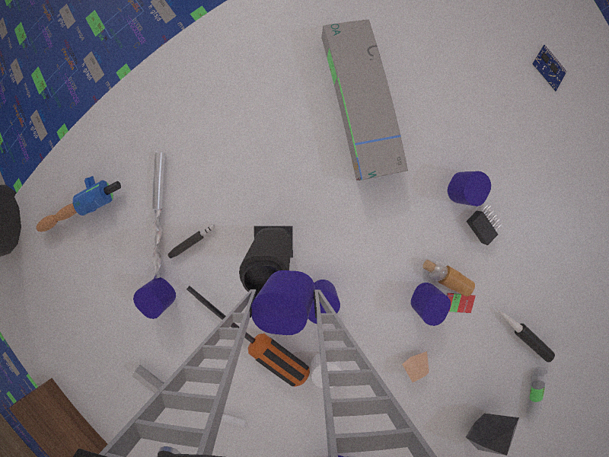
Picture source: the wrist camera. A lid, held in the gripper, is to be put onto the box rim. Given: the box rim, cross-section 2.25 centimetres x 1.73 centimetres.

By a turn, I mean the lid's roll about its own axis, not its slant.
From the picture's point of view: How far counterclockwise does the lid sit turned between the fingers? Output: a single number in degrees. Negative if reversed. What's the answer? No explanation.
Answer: 0

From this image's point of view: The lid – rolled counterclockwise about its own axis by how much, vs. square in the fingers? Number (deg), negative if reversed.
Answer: 0

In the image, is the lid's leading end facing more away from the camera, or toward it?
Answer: away
